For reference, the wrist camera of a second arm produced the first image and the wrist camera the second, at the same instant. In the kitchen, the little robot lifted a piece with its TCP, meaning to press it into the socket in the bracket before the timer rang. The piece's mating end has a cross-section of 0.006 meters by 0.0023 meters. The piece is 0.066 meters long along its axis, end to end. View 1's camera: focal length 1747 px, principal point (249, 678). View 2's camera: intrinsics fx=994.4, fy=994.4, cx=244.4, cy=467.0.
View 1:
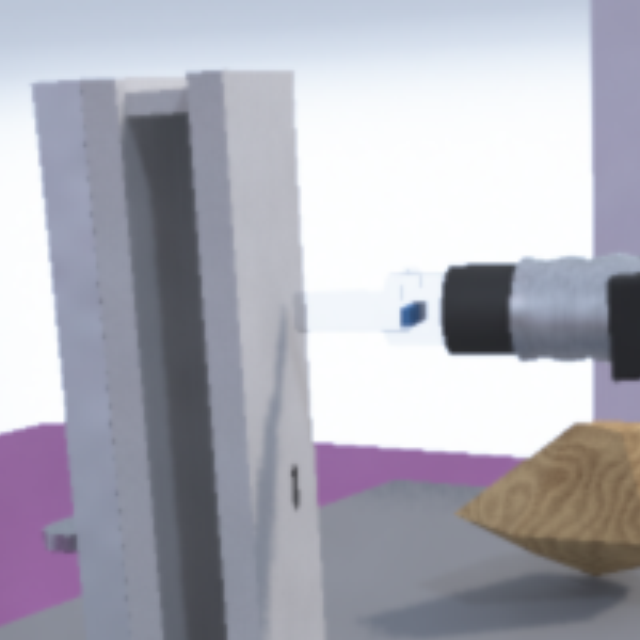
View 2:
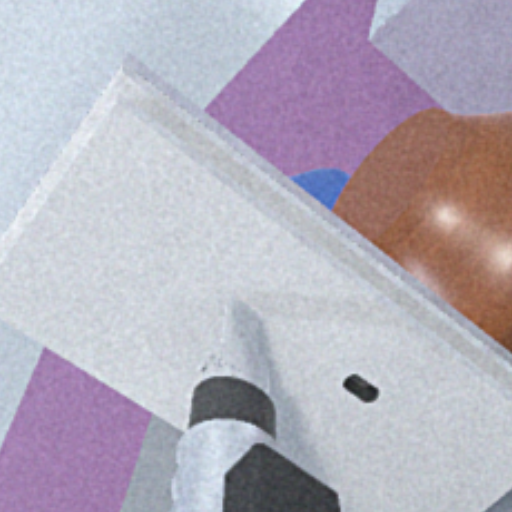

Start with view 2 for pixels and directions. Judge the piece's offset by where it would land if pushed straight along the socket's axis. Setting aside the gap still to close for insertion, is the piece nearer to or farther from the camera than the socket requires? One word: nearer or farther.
nearer
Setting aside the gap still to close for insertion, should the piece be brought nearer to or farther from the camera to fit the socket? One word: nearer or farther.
farther
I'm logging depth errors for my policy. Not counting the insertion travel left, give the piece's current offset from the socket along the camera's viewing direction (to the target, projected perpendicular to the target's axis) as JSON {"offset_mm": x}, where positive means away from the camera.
{"offset_mm": -21}
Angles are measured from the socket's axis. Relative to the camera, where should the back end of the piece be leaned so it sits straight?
Toward the camera
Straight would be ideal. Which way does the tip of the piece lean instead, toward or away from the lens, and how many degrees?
Toward the lens, 6.3°
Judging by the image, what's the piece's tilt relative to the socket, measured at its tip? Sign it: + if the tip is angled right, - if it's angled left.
6.3°
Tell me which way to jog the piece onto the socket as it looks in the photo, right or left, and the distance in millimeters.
Right, 18 millimeters
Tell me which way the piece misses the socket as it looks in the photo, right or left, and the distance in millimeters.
Left, 18 millimeters
